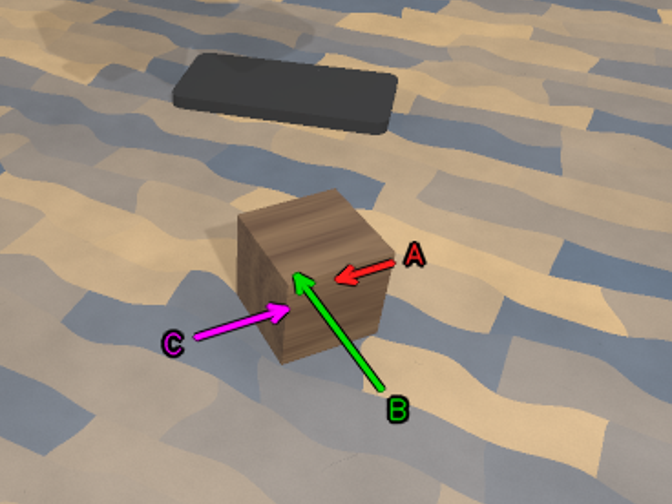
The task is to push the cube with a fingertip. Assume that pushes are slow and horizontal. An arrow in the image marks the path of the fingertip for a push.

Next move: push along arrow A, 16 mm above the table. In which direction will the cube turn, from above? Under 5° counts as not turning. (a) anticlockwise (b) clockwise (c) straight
c
